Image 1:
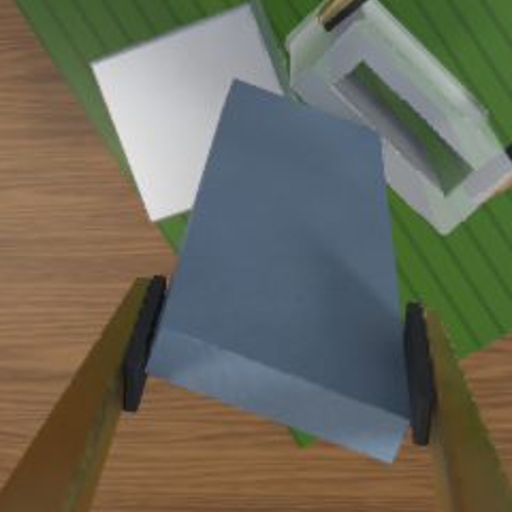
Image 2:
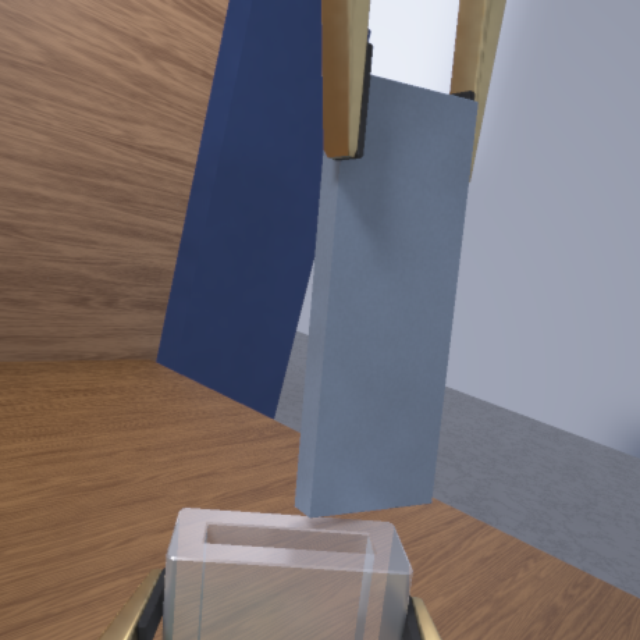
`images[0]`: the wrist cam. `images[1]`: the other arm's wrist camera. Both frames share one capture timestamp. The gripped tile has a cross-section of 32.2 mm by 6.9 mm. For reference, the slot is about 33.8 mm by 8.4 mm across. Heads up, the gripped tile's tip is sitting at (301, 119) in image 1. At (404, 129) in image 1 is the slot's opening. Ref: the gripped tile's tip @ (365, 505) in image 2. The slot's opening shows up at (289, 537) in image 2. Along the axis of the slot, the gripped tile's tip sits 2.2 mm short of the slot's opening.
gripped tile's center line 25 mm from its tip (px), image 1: (296, 170)
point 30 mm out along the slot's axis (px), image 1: (423, 184)
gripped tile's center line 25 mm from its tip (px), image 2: (376, 396)
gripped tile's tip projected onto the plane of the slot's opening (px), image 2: (363, 514)
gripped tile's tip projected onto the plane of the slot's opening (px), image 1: (300, 115)

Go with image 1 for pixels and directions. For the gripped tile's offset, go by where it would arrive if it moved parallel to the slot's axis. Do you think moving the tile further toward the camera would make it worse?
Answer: Yes

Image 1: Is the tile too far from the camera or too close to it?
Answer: Too close to the camera, by 7.1 mm.

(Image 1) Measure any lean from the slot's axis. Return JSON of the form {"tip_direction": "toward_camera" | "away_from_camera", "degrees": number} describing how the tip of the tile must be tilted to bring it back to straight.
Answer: {"tip_direction": "away_from_camera", "degrees": 3}

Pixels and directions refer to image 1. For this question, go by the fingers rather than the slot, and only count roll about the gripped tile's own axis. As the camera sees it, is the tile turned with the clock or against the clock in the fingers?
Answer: with

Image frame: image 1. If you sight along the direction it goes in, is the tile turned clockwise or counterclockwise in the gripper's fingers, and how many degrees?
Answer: Clockwise, 16 degrees

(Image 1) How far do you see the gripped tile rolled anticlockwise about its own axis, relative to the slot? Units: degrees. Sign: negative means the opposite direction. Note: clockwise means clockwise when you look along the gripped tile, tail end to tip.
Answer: 24
